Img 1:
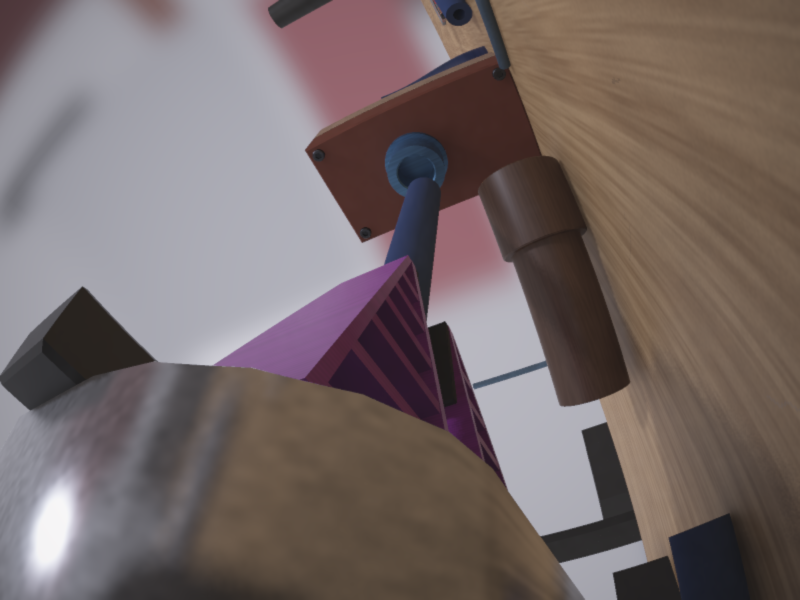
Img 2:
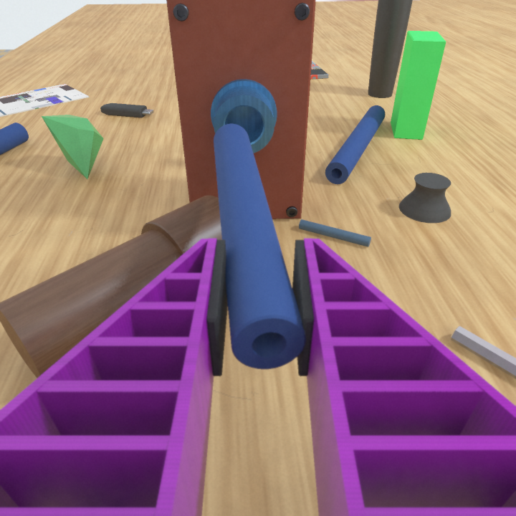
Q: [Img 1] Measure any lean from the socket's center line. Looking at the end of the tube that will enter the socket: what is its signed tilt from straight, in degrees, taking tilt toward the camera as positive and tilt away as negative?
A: -3°
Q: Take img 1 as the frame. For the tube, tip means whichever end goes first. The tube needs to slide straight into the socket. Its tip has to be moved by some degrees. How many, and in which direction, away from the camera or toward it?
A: 3 degrees, toward the camera.
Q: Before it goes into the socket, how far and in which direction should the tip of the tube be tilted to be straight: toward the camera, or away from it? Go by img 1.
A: 3° toward the camera
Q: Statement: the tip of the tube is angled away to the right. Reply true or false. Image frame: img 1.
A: true
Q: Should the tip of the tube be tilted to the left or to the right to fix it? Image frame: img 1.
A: The tip should be tilted to the left.
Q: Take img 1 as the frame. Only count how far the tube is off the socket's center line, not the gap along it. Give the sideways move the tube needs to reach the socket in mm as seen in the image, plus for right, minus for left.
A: -3.4 mm
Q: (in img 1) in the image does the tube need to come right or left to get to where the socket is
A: left
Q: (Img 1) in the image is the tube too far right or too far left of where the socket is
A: too far right
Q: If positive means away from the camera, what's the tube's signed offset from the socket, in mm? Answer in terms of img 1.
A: +4.3 mm
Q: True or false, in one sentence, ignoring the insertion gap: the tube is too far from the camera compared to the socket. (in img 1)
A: True, it is too far from the camera.
